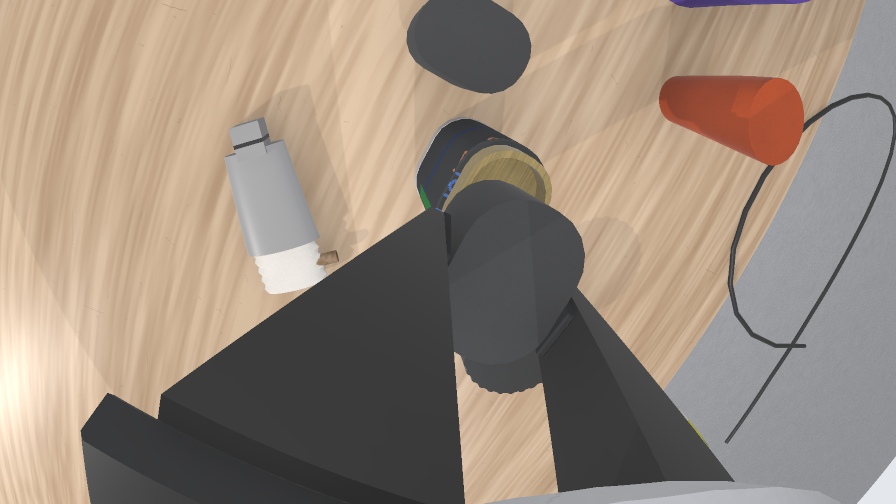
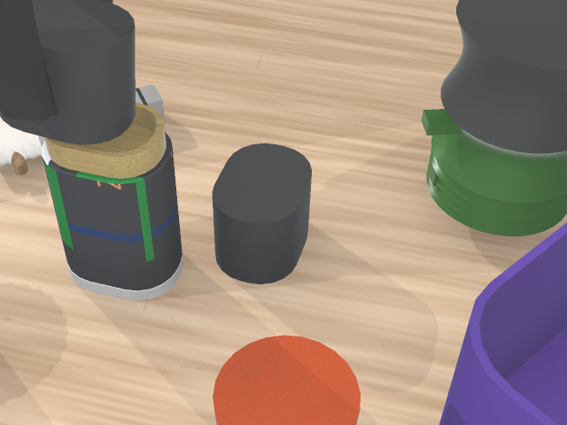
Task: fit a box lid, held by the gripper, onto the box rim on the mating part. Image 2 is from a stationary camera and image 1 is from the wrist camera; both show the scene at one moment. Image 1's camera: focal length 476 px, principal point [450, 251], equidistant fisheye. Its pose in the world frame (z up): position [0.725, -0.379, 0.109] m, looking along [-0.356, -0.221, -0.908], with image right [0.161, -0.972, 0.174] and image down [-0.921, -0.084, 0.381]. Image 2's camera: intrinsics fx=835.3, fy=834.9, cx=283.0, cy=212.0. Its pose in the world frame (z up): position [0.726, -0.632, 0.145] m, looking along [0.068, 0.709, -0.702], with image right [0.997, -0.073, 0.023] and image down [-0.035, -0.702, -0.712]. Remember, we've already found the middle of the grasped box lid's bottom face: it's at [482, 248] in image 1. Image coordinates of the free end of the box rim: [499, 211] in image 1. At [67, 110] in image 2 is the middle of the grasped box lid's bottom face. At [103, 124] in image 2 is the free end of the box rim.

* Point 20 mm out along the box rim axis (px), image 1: [519, 235]
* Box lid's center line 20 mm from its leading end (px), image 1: [498, 270]
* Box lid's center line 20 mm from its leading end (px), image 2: [63, 54]
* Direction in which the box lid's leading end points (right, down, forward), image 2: [-0.11, 0.74, 0.66]
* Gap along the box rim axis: 3.2 mm
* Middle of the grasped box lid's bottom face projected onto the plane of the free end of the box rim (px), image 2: [69, 118]
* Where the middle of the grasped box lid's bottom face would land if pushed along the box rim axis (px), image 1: [480, 245]
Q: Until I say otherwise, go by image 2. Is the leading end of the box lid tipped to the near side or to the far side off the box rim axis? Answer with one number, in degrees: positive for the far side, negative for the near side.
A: -2
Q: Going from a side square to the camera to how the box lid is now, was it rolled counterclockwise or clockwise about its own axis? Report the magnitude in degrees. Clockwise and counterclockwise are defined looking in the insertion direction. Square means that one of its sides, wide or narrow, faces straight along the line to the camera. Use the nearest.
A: 28° clockwise
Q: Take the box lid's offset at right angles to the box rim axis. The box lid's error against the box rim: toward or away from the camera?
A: Away
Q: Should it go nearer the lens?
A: Yes
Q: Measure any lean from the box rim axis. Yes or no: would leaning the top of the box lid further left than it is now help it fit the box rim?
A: yes
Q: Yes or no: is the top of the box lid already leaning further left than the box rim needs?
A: no
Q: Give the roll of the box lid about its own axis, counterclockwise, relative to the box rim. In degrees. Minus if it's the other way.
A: 0
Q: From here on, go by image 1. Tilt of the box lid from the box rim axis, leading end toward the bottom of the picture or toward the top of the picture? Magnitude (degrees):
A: 6° down
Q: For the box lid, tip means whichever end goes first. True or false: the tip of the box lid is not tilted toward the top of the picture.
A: True
